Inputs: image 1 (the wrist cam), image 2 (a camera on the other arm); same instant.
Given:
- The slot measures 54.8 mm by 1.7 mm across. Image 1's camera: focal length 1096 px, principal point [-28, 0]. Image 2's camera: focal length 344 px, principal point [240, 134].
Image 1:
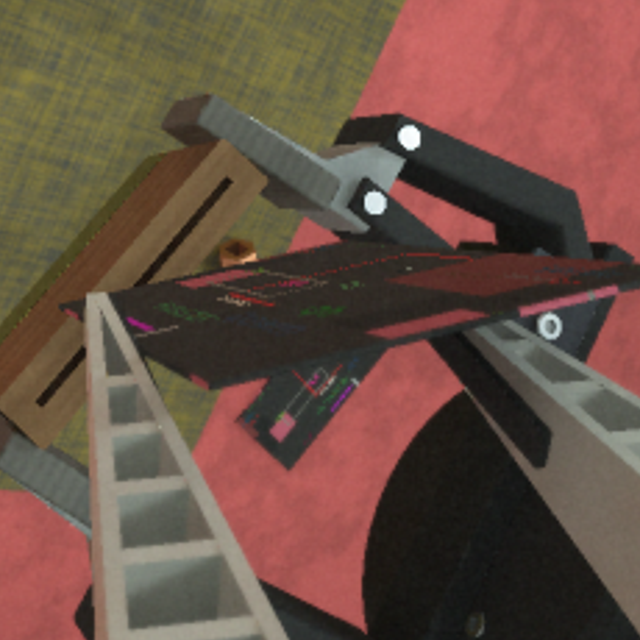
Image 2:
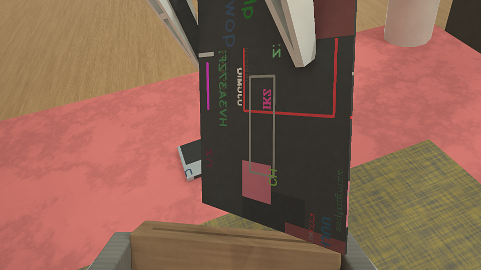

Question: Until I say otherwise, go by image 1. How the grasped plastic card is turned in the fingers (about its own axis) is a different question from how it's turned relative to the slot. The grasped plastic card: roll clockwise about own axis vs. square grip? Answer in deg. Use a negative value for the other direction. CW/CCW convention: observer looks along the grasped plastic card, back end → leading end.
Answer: -8

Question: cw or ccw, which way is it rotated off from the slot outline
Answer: cw

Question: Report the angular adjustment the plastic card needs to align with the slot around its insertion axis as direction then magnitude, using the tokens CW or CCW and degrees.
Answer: CCW 35

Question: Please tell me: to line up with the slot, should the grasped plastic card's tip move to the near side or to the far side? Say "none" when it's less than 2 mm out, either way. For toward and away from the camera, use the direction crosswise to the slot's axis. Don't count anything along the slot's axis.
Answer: near side

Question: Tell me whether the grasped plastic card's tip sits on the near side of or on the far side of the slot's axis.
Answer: far side

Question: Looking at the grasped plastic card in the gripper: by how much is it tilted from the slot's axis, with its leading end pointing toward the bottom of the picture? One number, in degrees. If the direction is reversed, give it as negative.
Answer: -1

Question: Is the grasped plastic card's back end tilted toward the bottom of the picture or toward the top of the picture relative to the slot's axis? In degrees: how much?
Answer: down, 1°
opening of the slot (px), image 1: [137, 288]
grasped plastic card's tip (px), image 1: [203, 274]
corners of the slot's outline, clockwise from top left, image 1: [224, 177], [231, 184], [44, 406], [37, 399]
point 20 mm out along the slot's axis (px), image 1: [168, 295]
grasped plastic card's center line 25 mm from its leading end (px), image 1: [251, 284]
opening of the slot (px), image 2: [233, 235]
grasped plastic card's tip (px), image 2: [261, 224]
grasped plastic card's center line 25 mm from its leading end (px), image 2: [261, 140]
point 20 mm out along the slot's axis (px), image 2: [234, 174]
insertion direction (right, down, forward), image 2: [-0.02, 0.99, 0.14]
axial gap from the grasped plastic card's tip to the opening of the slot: 7 mm
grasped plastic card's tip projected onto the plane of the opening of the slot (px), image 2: [260, 246]
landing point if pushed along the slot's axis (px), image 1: [191, 272]

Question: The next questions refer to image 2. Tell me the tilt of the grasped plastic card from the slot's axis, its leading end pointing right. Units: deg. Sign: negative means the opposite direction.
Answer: 1
